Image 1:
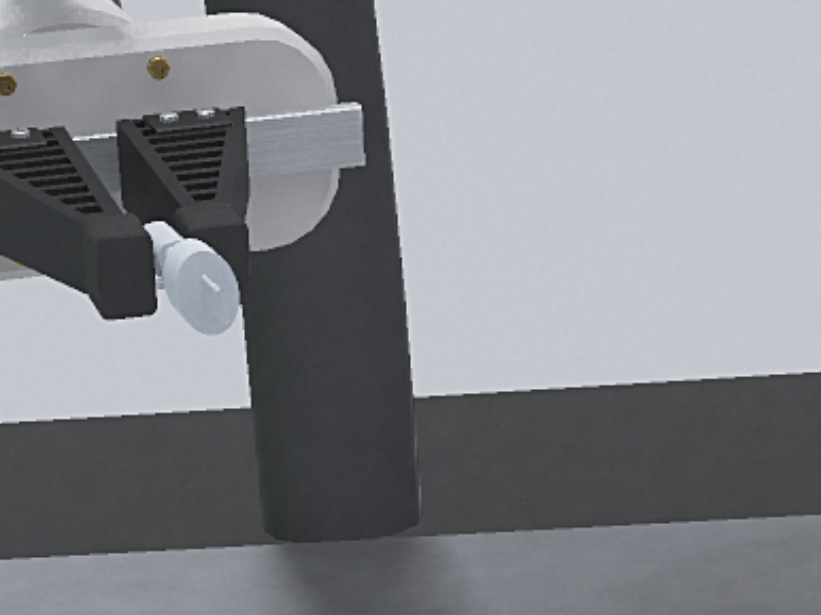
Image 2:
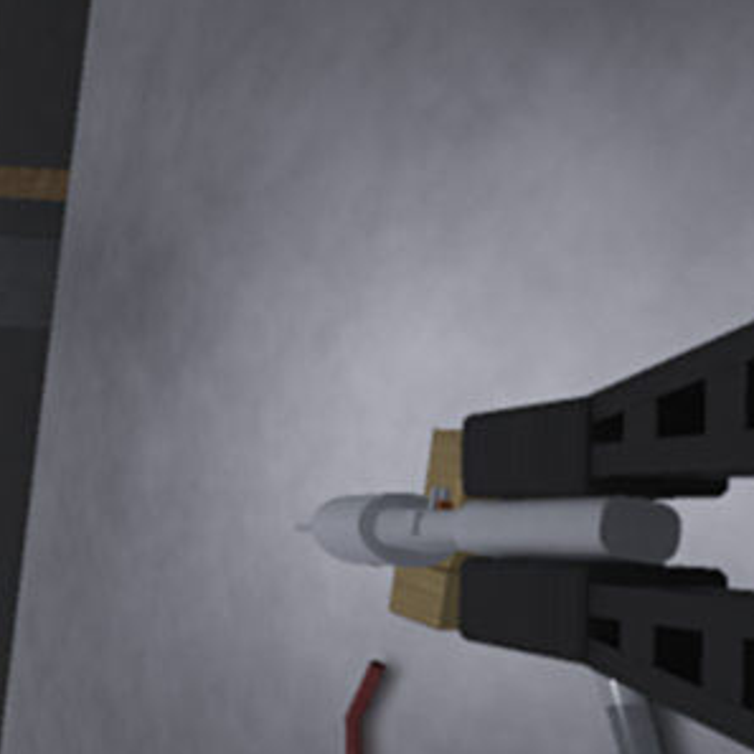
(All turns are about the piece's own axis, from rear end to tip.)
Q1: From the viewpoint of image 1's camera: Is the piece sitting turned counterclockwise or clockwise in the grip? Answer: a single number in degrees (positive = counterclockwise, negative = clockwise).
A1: +9.7
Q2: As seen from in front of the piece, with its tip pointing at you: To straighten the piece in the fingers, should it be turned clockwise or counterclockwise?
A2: clockwise
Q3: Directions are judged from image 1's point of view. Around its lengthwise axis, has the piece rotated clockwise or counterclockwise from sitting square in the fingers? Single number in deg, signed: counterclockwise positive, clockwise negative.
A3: +9.7
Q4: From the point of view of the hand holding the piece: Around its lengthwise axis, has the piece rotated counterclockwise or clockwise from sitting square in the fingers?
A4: clockwise
